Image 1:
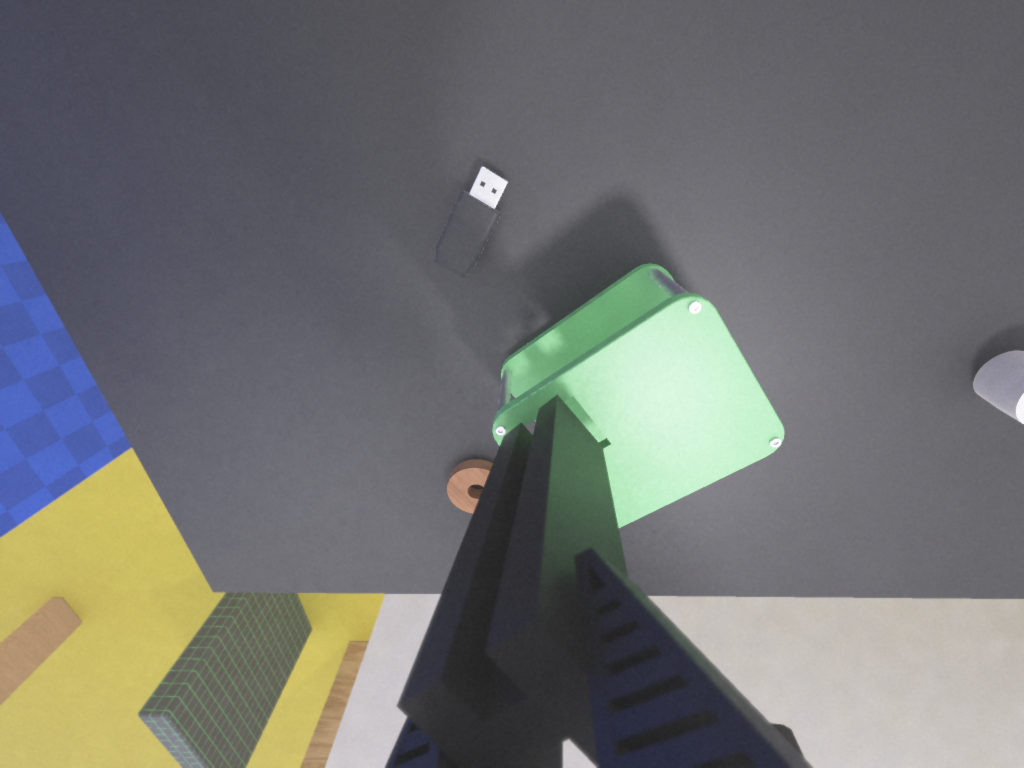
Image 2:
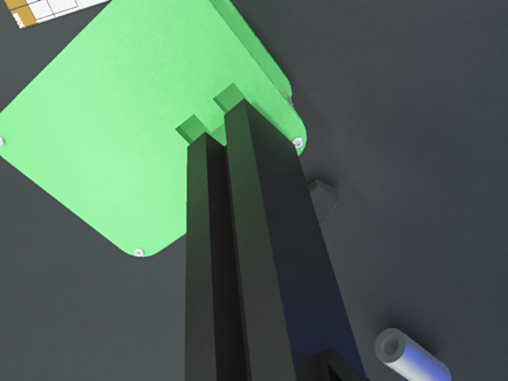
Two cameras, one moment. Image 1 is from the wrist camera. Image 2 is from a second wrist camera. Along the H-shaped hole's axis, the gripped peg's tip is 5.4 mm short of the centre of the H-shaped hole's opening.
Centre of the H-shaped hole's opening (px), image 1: (563, 437)
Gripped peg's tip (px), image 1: (552, 441)
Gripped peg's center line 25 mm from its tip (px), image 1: (549, 471)
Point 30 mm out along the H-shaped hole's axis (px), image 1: (570, 488)
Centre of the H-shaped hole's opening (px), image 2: (228, 134)
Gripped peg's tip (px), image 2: (241, 145)
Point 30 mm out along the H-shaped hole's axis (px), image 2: (225, 176)
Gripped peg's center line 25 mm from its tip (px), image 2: (249, 195)
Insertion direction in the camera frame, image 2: [-0.03, -0.54, 0.84]
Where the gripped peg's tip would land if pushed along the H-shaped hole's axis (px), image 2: (241, 139)
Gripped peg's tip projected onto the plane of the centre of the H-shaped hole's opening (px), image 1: (552, 433)
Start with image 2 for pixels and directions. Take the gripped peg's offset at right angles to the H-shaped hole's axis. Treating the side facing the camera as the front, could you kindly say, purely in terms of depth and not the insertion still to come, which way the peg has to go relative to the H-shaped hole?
Toward the front
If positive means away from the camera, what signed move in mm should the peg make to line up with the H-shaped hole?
-1.6 mm
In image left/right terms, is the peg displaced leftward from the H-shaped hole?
No
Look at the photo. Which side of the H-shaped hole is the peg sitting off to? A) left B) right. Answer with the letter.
B
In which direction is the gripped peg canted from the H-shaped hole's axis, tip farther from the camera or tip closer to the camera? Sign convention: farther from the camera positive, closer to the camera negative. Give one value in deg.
-12
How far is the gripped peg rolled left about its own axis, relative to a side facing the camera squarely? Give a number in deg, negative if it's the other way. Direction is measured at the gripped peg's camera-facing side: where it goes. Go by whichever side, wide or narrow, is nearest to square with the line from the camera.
36
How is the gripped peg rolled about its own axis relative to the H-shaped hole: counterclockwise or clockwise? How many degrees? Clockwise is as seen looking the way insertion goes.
4° counterclockwise
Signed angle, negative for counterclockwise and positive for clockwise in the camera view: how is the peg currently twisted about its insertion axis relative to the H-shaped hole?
-4°
